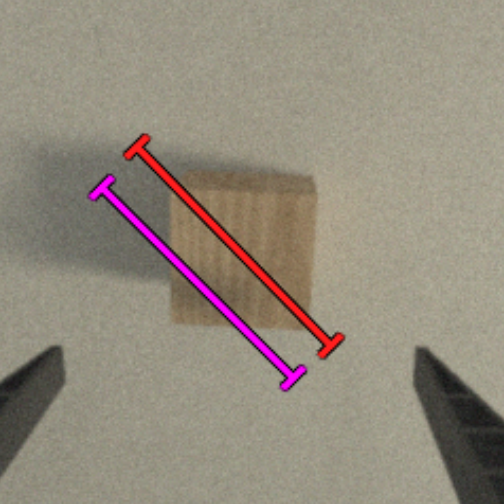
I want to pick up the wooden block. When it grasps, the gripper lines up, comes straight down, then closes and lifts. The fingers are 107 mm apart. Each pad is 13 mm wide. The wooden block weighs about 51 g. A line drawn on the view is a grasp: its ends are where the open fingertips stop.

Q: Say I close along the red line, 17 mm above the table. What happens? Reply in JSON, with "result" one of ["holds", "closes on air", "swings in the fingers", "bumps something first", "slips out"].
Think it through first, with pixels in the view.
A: Open fingertips: (136, 146) and (330, 345)
Way in: clear.
The fingers overlap it by 18 mm from their tips.
Width at the pads: 69 mm
Once gripped, the pads press on it head-on.
Weight: about 51 g
Center of mass: (245, 245), 4 mm horizontally from the middle of where it's gripped
The pads can hold that.
Answer: {"result": "holds"}
